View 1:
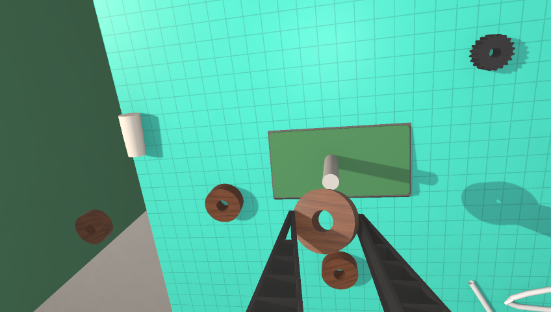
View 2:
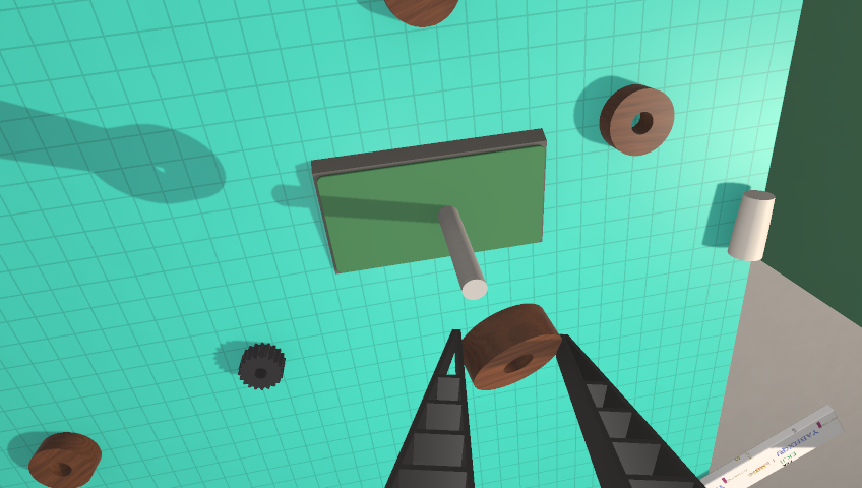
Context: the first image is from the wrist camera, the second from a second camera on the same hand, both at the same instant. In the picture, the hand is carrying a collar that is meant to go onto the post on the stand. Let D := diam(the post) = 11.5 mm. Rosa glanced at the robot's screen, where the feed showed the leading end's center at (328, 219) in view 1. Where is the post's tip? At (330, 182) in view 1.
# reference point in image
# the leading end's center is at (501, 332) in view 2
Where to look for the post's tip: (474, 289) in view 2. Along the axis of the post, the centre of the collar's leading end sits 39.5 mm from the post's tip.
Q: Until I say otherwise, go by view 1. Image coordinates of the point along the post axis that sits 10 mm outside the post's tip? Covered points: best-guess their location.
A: (330, 186)
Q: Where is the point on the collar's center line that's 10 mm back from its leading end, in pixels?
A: (323, 220)
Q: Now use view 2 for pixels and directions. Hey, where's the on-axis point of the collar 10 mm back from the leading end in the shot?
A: (514, 355)
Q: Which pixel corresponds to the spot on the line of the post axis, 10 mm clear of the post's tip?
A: (479, 304)
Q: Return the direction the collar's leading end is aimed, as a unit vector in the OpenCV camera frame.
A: [-0.38, -0.73, 0.57]
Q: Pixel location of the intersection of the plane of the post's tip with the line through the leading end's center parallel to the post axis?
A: (477, 269)
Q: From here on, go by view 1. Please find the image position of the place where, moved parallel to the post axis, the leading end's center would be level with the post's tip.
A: (329, 197)
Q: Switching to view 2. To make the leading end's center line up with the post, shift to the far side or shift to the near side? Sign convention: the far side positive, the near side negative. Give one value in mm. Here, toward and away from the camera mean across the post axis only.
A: 10
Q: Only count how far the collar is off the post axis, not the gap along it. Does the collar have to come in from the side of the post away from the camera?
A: No
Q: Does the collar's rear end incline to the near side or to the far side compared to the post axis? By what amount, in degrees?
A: far side, 21.2°
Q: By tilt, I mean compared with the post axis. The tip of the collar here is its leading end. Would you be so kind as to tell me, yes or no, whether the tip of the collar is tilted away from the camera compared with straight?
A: No
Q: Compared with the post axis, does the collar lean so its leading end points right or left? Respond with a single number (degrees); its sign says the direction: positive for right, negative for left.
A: -8.2
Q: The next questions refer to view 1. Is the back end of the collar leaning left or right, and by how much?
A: Left, 14.3°
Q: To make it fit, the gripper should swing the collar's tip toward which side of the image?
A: Left
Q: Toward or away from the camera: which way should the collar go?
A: Toward the camera
